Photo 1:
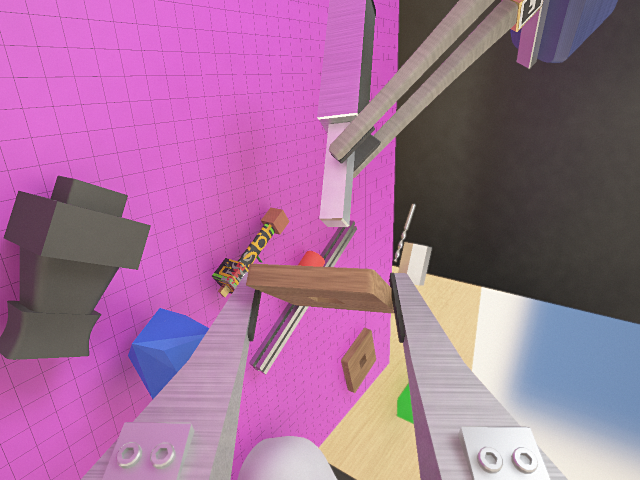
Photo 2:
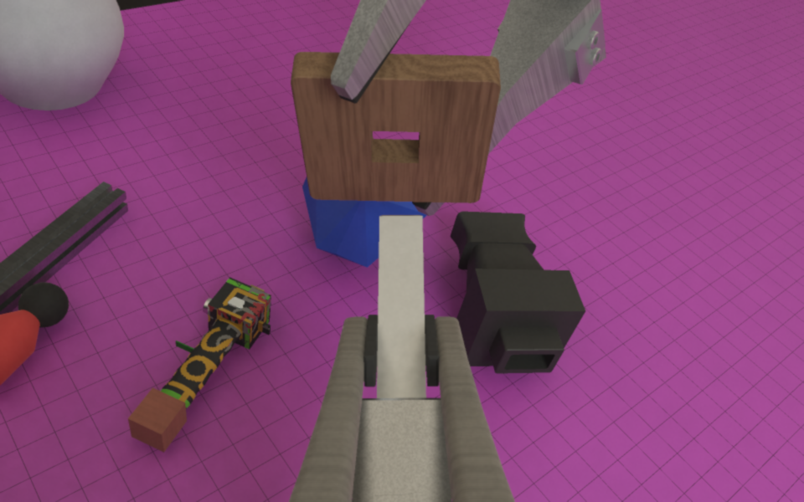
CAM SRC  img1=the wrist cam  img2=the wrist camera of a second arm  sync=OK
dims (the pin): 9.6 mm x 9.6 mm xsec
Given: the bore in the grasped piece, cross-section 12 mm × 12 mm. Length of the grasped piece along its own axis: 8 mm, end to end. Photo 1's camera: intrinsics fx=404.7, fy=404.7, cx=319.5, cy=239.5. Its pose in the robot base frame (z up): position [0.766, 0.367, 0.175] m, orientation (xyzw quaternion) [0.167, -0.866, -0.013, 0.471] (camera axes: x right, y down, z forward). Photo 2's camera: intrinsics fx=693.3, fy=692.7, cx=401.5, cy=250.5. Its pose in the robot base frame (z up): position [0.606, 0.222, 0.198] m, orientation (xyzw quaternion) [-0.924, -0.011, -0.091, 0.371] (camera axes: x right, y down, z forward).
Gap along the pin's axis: 23 mm
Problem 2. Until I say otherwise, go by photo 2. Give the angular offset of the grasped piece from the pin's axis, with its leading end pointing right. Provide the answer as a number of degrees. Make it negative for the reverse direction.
-1
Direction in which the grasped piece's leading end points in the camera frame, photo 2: [-0.02, 0.86, -0.52]
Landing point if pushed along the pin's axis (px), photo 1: (333, 224)
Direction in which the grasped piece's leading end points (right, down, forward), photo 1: [0.13, -0.95, 0.28]
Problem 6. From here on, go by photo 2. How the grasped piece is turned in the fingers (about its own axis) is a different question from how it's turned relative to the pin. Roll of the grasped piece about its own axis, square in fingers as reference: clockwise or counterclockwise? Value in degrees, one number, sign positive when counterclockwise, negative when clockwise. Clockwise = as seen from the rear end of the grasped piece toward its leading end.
19
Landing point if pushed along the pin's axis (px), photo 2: (395, 226)
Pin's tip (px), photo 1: (334, 223)
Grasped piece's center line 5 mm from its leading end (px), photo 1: (327, 293)
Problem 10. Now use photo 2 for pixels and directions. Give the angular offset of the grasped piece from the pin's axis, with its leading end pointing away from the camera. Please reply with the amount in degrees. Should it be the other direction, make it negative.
-2
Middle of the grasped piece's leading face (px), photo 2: (395, 147)
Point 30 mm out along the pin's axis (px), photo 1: (328, 297)
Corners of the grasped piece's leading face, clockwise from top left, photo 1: (247, 263), (374, 268), (399, 295), (297, 288)
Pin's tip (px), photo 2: (401, 224)
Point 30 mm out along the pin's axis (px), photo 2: (400, 123)
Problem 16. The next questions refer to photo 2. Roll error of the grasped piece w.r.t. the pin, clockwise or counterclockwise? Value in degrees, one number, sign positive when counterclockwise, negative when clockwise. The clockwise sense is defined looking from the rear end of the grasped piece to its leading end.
1
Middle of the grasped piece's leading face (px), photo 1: (328, 280)
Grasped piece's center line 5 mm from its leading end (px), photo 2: (395, 132)
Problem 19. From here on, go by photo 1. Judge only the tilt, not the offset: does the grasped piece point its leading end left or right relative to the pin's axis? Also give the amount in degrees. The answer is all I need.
Right, 2 degrees
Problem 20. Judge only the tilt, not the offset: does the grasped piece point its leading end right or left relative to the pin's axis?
Right
